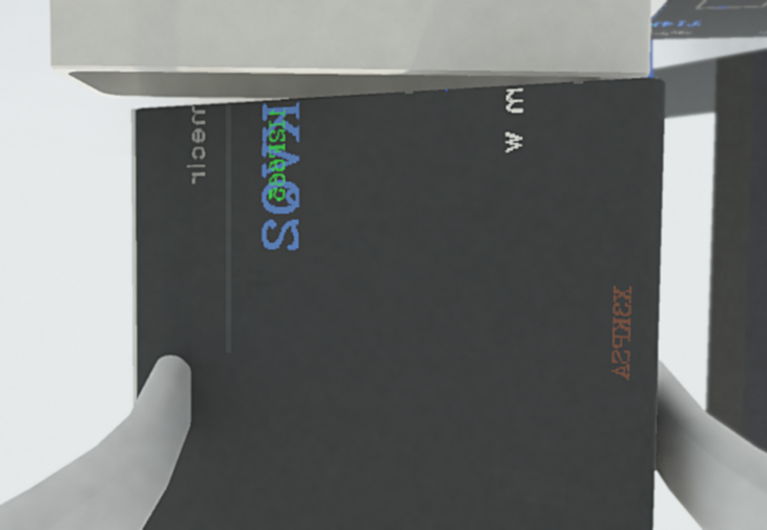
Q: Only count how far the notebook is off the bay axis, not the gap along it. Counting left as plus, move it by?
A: 4.8 mm
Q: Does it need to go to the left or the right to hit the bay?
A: left
